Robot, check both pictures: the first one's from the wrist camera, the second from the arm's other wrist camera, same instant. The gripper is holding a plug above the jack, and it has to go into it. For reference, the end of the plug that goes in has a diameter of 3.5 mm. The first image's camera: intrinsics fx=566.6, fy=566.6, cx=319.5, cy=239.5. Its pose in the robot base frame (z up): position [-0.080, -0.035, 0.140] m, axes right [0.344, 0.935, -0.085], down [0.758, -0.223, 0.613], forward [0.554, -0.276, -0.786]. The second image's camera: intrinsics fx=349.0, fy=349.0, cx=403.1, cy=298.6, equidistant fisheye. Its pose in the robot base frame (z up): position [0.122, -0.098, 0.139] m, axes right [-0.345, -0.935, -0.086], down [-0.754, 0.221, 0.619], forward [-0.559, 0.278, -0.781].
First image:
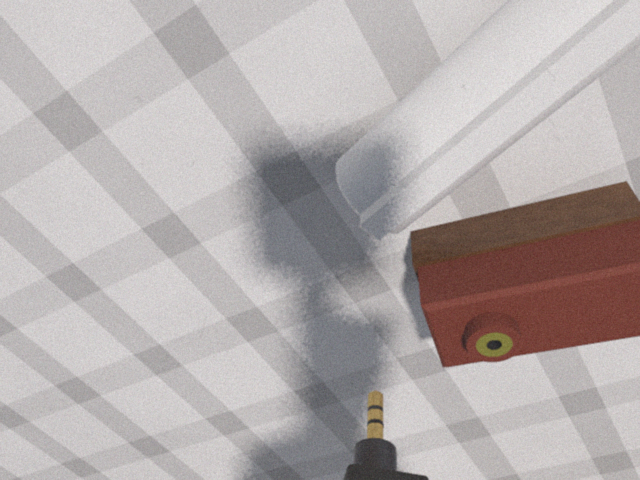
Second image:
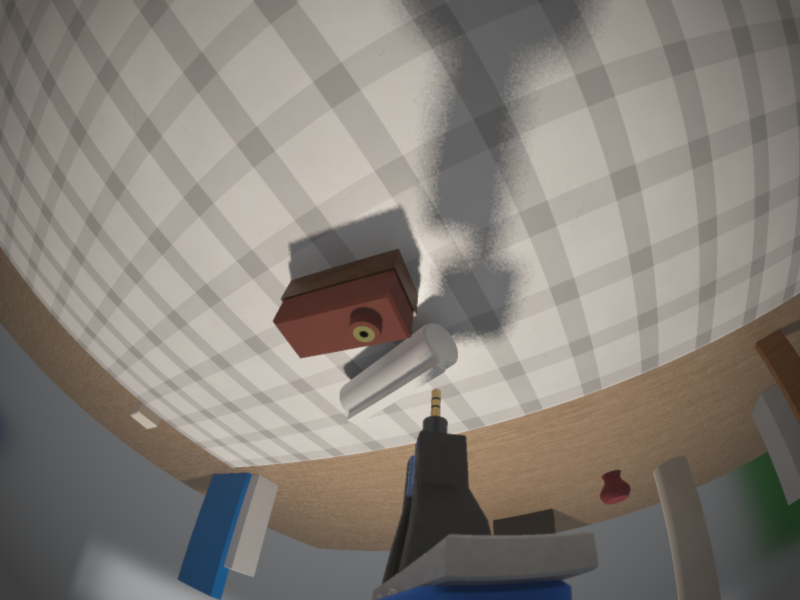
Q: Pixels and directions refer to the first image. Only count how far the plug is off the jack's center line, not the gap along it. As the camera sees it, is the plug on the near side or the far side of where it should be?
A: the near side
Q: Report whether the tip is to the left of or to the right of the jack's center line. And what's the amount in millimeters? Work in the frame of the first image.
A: left, 29 mm
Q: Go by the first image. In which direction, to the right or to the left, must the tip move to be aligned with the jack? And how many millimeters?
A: right, 29 mm
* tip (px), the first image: (375, 394)
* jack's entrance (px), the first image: (494, 344)
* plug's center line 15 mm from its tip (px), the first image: (375, 454)
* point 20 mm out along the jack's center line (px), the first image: (507, 410)
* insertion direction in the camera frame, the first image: [0.09, -0.61, 0.79]
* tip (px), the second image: (436, 390)
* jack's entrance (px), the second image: (363, 334)
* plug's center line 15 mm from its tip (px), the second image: (435, 424)
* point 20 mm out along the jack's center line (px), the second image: (355, 371)
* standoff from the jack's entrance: 22 mm
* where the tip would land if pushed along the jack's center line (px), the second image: (437, 348)
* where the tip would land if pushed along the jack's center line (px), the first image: (376, 322)
